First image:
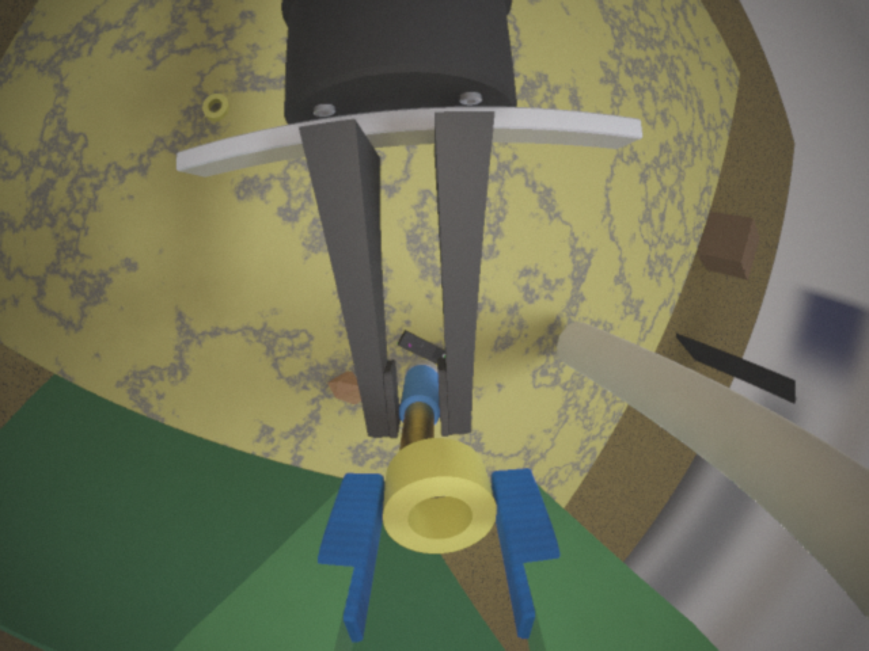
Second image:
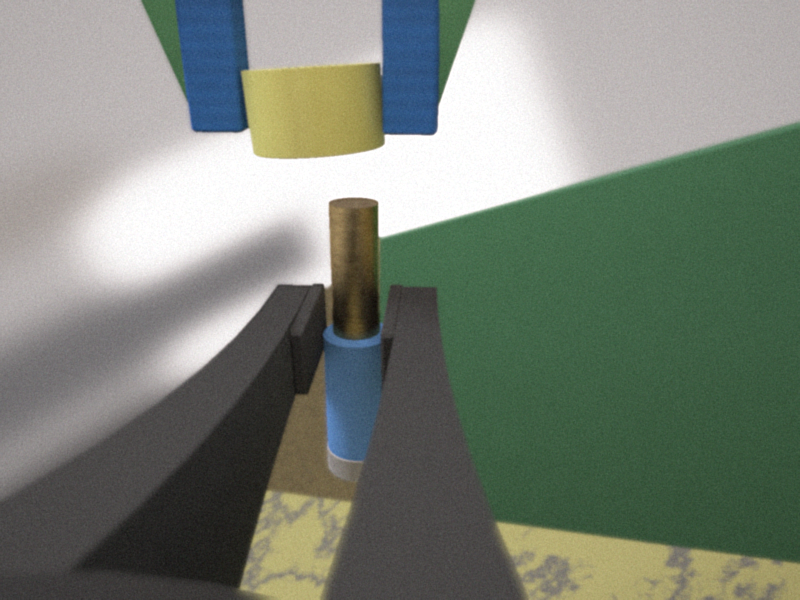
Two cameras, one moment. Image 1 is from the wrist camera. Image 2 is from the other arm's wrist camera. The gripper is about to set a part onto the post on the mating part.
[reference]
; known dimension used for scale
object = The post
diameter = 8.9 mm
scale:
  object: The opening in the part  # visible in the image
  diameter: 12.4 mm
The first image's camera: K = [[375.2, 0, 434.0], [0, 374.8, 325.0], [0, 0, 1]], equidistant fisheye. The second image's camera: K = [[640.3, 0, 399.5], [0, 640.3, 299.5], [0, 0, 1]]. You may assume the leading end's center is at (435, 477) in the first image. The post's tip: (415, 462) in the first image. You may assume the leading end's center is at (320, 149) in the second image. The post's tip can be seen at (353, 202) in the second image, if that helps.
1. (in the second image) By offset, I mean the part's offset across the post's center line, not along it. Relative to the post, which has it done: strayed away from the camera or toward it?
toward

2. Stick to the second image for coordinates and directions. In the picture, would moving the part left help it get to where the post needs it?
No

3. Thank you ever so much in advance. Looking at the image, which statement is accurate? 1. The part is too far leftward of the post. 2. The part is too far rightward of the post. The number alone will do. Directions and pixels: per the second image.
1

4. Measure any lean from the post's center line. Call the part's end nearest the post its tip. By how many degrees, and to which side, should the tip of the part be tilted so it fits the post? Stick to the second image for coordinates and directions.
3° to the left

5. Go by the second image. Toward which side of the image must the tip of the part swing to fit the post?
Left

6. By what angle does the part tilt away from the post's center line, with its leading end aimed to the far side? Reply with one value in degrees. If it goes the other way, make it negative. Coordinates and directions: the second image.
-1

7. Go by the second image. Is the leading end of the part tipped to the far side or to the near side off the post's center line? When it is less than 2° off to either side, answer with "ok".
ok

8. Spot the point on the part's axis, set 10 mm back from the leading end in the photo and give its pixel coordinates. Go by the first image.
(439, 509)

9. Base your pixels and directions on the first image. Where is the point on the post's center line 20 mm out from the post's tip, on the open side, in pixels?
(411, 520)

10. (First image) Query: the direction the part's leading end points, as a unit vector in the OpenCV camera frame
[-0.06, -0.28, 0.96]

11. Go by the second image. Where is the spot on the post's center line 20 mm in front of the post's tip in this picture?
(350, 79)

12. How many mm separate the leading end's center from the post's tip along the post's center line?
9 mm

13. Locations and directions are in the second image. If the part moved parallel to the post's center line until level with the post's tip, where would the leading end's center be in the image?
(322, 205)

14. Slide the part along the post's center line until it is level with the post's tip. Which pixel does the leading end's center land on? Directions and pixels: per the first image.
(435, 453)

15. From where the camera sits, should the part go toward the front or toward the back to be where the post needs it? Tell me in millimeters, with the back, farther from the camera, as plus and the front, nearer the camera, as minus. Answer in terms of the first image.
+3 mm

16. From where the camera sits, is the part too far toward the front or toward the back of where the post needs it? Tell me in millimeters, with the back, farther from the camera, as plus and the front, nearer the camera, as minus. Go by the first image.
-3 mm

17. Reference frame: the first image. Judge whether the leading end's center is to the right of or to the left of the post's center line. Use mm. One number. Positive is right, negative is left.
5

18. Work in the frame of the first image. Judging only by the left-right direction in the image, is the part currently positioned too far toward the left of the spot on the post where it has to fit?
No

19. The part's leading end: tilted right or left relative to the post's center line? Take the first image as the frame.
Left

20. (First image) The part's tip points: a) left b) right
a
